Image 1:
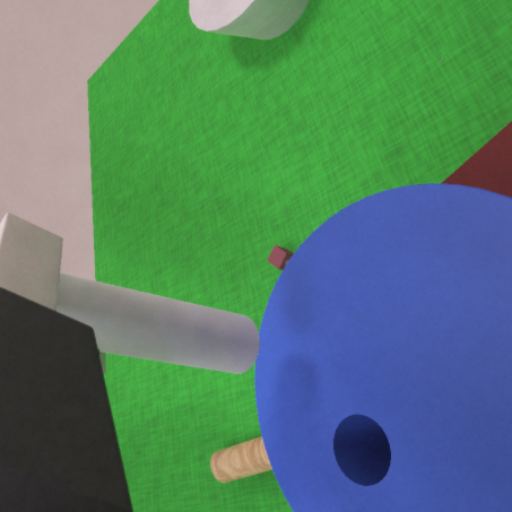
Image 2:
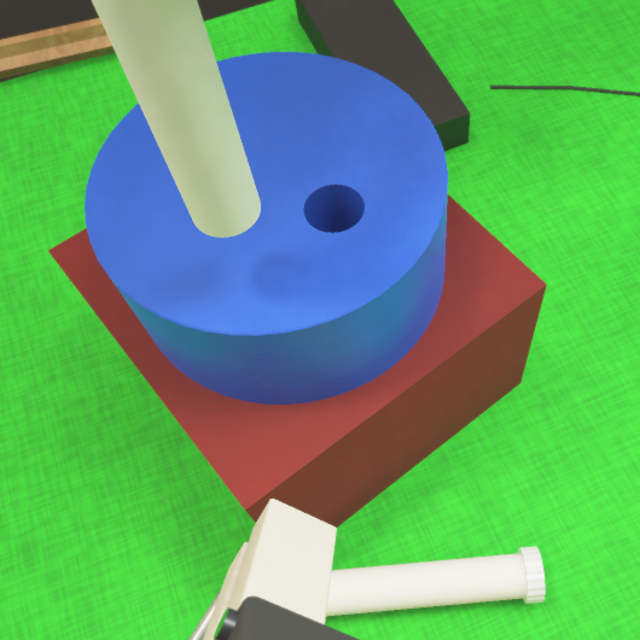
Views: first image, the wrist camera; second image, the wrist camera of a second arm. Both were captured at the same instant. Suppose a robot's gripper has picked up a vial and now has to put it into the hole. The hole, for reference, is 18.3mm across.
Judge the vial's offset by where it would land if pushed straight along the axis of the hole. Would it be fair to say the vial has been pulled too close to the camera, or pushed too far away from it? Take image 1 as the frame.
pushed
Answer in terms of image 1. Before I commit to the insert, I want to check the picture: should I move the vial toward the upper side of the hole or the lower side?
Move it toward the lower side in the picture.
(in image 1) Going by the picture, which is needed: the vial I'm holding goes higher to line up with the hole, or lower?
lower
